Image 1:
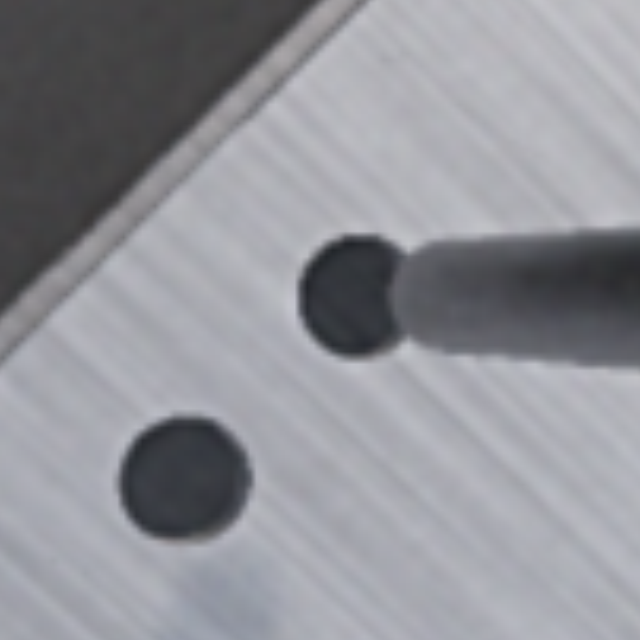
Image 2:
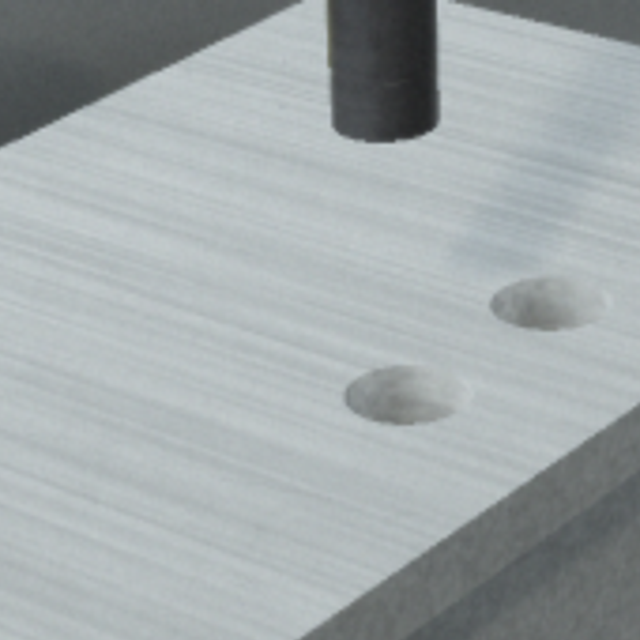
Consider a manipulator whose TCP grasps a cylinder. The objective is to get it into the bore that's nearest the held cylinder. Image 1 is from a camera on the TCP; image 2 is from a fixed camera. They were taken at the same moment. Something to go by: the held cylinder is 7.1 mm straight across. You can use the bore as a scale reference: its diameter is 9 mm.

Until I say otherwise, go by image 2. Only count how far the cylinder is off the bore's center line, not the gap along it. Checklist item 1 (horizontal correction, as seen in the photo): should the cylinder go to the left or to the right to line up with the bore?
Right
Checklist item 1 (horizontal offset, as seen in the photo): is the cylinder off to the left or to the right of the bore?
Left
